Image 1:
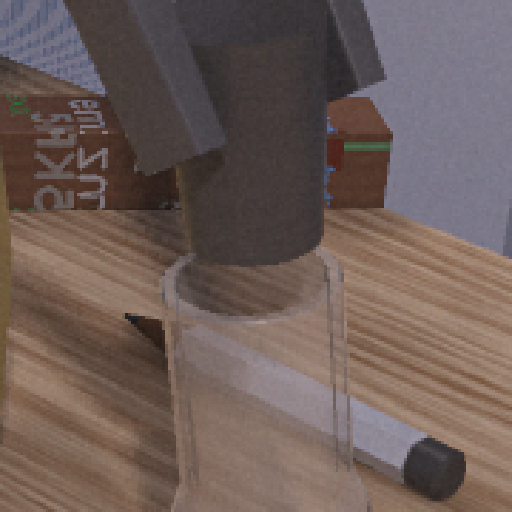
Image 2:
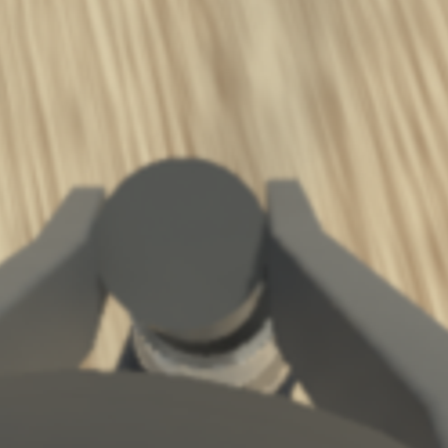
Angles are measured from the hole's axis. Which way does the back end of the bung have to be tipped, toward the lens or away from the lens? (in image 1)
Toward the lens
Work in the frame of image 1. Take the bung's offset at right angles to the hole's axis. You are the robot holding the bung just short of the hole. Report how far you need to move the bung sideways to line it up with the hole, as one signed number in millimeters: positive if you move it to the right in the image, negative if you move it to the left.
-1 mm
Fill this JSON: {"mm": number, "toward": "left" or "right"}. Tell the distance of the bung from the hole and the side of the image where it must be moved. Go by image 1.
{"mm": 1, "toward": "left"}
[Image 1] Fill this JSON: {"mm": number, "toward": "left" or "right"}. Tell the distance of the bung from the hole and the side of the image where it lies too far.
{"mm": 1, "toward": "right"}
